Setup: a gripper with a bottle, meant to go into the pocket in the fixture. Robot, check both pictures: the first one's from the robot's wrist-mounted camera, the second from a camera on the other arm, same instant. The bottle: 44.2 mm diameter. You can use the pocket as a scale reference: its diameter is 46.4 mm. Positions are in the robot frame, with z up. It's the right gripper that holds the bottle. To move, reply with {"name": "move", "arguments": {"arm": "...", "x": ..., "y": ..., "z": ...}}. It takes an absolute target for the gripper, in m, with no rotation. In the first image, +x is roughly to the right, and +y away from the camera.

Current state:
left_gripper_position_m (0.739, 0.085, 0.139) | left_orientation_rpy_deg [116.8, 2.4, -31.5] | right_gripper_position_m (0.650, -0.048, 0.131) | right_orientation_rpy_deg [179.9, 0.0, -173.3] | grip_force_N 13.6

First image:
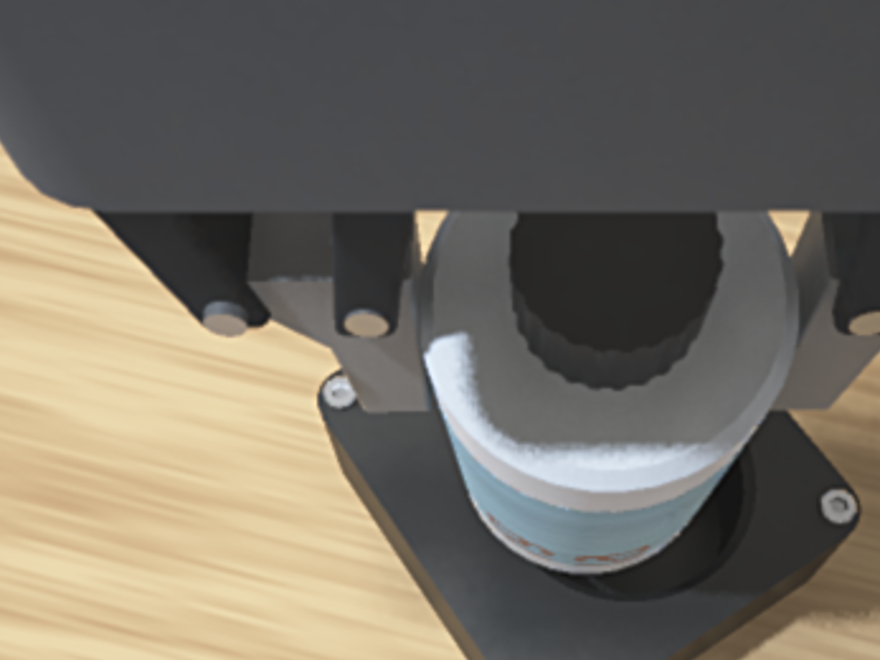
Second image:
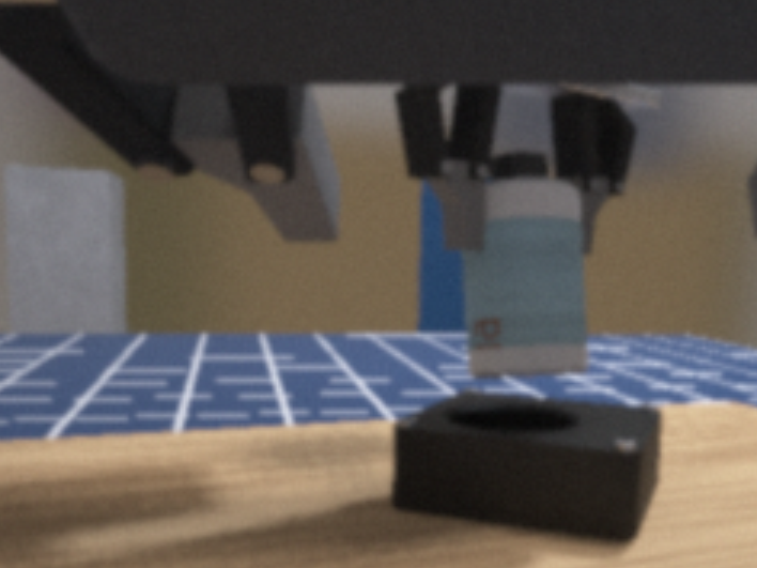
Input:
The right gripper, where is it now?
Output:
(0.650, -0.048, 0.131)
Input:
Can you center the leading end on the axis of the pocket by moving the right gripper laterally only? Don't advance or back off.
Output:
{"name": "move", "arguments": {"arm": "right", "x": 0.659, "y": -0.046, "z": 0.131}}
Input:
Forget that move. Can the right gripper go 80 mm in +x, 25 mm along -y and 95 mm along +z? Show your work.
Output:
Now at (0.650, -0.048, 0.131)
Move by (0.080, -0.025, 0.095)
x: 0.650 + 0.080 = 0.730
y: -0.048 - 0.025 = -0.073
z: 0.131 + 0.095 = 0.226
So: {"name": "move", "arguments": {"arm": "right", "x": 0.730, "y": -0.073, "z": 0.226}}
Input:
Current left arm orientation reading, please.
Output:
[116.8, 2.4, -31.5]
